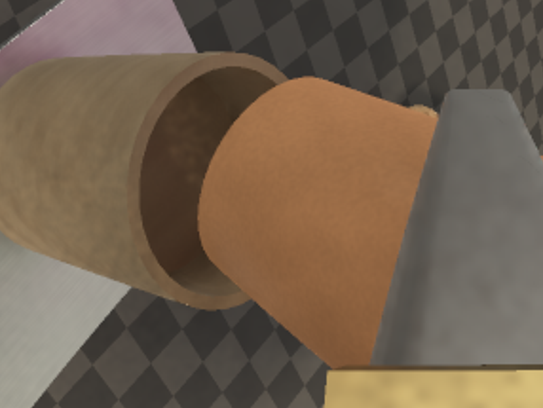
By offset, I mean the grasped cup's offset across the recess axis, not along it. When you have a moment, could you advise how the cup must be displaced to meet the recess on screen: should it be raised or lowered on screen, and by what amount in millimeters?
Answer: Lowered, 1.7 mm
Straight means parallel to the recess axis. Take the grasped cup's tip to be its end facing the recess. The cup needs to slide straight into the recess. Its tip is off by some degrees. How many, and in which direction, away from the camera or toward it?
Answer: 6 degrees, toward the camera.
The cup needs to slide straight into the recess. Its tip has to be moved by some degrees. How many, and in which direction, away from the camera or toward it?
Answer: 6 degrees, away from the camera.
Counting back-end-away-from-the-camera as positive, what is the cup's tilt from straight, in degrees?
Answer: 6 degrees
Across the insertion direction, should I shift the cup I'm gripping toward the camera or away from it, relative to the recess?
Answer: I should shift it toward the camera.
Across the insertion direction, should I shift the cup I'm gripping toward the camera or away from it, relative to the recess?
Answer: I should shift it toward the camera.
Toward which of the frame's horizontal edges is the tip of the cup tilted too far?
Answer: Toward the top edge
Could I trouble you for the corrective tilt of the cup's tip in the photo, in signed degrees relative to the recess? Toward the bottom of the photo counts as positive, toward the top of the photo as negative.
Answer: +17°
